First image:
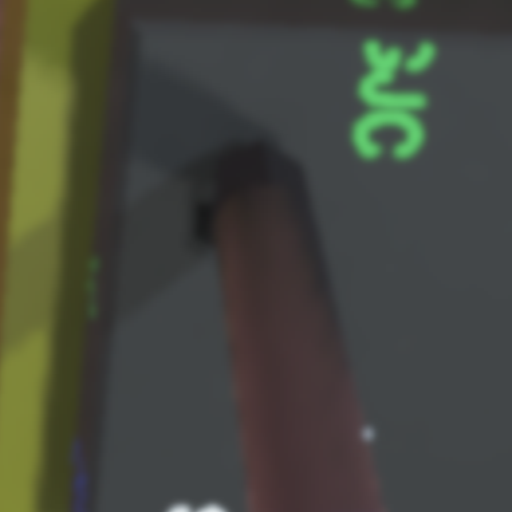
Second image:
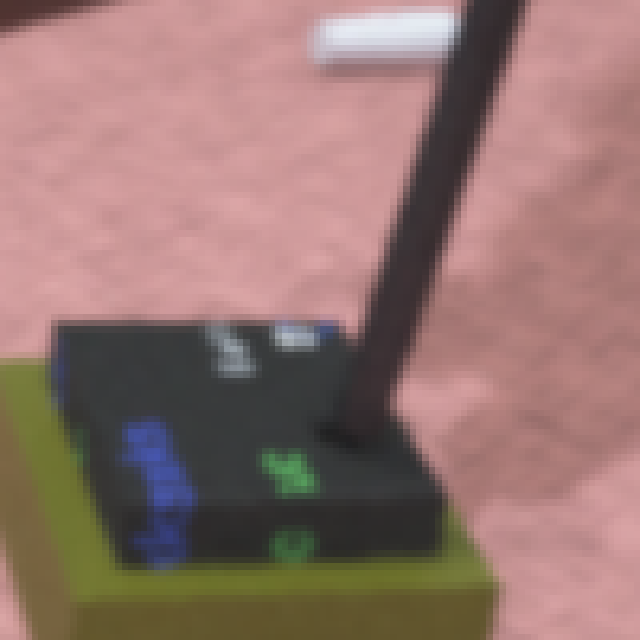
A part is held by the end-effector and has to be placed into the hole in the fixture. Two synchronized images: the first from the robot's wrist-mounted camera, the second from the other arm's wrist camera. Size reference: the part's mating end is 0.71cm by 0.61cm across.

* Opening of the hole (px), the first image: (243, 219)
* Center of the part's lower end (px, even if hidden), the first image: (257, 183)
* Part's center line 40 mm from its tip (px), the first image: (299, 418)
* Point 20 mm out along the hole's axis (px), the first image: (285, 356)
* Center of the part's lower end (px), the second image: (356, 427)
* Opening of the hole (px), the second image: (343, 431)
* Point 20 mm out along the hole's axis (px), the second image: (367, 289)
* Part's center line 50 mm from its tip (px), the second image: (473, 70)
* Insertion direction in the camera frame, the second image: [-0.16, 0.86, 0.48]
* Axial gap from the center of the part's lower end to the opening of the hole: 3 mm
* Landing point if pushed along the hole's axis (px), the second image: (352, 449)
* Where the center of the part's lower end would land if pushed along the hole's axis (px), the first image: (251, 163)

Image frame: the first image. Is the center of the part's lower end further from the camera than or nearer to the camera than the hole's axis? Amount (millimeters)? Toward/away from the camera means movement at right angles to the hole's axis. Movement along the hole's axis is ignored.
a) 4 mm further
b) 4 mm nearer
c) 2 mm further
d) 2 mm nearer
b

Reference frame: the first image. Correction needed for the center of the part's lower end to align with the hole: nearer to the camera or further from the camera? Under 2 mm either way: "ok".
Further

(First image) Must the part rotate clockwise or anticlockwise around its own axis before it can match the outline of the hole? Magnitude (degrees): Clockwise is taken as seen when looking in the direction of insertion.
0°

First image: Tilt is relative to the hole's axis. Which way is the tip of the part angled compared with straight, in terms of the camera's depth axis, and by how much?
Away from the camera, 8°

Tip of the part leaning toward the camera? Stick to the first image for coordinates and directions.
No

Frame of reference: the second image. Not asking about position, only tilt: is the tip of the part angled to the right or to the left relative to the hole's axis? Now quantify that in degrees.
Left, 7°

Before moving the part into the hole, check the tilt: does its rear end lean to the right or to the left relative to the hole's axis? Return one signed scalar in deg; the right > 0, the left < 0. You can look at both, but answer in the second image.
7
